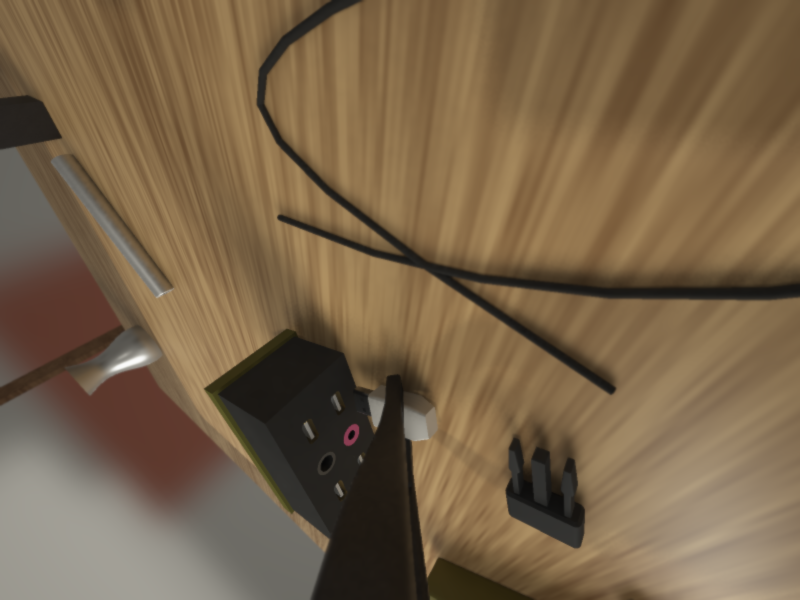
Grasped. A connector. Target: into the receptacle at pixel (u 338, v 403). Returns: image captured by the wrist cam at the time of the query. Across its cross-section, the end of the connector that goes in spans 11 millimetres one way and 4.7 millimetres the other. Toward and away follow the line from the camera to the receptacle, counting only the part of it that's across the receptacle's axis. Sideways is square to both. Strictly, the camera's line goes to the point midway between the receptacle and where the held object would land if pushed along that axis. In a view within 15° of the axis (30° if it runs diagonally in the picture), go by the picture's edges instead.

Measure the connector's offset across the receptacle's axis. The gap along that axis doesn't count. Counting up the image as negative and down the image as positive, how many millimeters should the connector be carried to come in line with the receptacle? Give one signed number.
+4.9 mm
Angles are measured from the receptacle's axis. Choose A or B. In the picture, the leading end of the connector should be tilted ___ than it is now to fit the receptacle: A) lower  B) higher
B
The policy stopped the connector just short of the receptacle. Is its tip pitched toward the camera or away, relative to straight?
Its tip is pitched away from the camera.
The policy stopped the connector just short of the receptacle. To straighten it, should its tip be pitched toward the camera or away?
Its tip should be pitched toward the camera.
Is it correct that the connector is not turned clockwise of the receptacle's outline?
No
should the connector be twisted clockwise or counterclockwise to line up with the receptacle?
counterclockwise
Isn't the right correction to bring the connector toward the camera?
Yes
